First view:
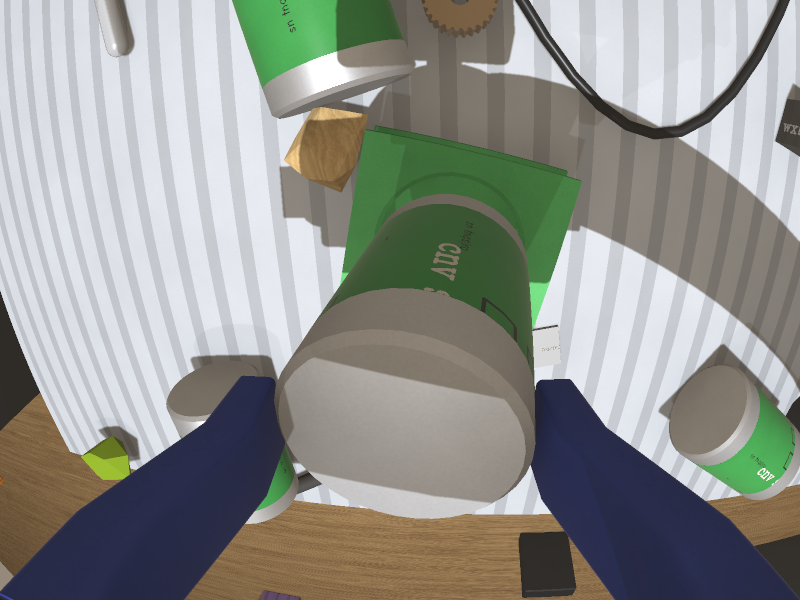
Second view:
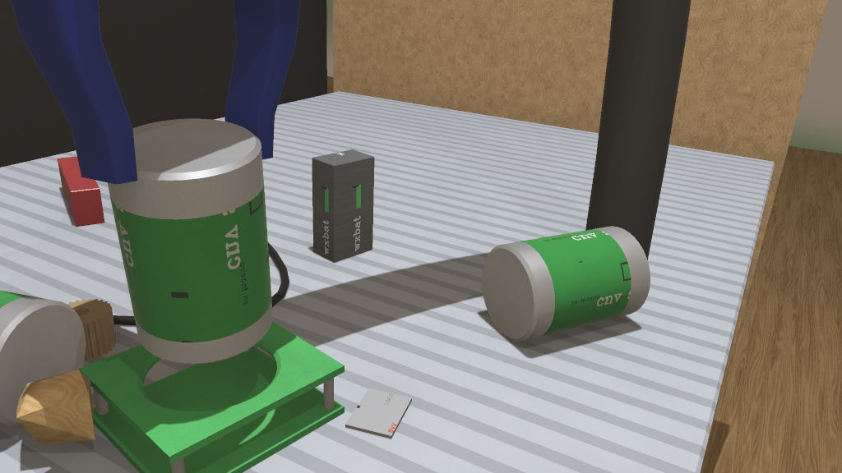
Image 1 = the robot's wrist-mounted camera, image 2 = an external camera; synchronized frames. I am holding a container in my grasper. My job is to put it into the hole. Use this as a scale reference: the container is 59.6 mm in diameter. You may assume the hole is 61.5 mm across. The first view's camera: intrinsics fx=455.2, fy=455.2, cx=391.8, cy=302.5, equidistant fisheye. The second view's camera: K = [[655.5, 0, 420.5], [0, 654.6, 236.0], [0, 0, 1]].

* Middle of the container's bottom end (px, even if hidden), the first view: (448, 268)
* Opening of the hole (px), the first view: (449, 247)
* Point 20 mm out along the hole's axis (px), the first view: (448, 264)
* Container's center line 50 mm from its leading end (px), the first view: (427, 344)
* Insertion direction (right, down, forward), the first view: [0.12, -0.44, 0.89]
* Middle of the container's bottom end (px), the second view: (207, 323)
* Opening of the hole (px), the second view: (211, 368)
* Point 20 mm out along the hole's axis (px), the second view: (208, 332)
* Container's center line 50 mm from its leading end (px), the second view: (195, 230)
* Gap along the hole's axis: 24.5 mm
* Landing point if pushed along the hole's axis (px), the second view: (211, 368)
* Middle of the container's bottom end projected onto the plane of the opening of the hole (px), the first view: (449, 247)

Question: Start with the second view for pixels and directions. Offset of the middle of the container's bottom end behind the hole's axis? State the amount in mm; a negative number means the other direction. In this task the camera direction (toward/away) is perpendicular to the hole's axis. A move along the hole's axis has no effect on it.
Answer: 0.2

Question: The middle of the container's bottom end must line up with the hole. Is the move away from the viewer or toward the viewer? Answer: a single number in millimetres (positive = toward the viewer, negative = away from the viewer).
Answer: 0.2

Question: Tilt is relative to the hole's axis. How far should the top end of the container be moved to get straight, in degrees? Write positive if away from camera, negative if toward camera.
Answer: +7°

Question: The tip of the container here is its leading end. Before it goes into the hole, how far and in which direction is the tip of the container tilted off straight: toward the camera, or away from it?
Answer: 7° away from the camera

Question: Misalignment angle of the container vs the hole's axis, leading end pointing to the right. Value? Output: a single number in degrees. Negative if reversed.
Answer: 2

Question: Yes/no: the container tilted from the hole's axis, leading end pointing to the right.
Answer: Yes

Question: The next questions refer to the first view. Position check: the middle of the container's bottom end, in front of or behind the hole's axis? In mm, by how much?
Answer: In front, 0.1 mm

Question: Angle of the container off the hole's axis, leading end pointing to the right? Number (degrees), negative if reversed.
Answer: 6

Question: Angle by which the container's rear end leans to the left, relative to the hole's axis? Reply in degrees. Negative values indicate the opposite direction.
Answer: 6
